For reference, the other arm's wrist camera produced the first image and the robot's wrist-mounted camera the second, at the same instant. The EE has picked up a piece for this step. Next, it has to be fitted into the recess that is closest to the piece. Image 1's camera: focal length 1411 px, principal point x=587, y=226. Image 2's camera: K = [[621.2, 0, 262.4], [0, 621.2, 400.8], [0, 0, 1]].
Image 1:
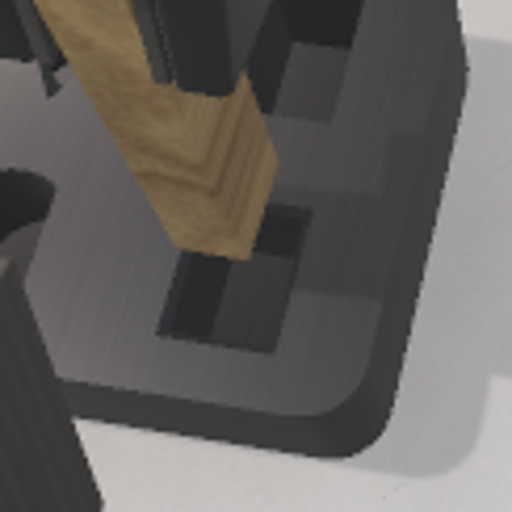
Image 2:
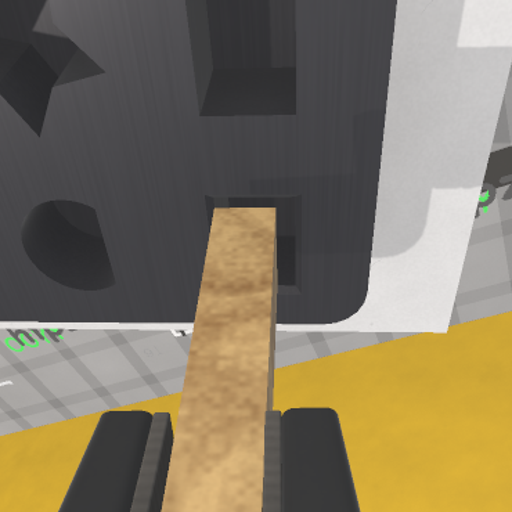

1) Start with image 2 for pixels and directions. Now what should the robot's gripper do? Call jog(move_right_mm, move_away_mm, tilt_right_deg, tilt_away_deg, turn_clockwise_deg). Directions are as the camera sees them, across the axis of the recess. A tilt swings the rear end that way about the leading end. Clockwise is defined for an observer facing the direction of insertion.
jog(1.7, 6.5, -1, 2, -1)
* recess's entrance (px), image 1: x=235, y=271
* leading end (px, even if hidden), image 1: x=229, y=206
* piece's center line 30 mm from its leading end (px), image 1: x=181, y=103
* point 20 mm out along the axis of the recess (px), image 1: x=200, y=217
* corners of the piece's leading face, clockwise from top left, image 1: x=213, y=158, x=273, y=168, x=245, y=257, x=184, y=246
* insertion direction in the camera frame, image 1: [0.01, 0.40, 0.92]
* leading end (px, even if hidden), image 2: x=247, y=245
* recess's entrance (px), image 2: x=256, y=248
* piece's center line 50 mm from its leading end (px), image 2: x=226, y=463
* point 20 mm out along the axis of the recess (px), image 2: x=248, y=314
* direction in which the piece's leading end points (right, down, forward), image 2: [0.04, -0.73, 0.68]
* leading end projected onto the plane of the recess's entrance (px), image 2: x=251, y=218
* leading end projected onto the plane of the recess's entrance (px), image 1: x=243, y=230

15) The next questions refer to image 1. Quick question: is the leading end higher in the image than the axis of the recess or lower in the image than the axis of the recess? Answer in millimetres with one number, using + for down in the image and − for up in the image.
-6.7

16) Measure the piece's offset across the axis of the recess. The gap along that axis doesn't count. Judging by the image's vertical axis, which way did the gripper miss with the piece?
Up

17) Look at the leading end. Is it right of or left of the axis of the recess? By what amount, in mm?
right, 0.5 mm

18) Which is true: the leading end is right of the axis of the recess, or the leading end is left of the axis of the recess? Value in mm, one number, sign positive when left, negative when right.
-0.5
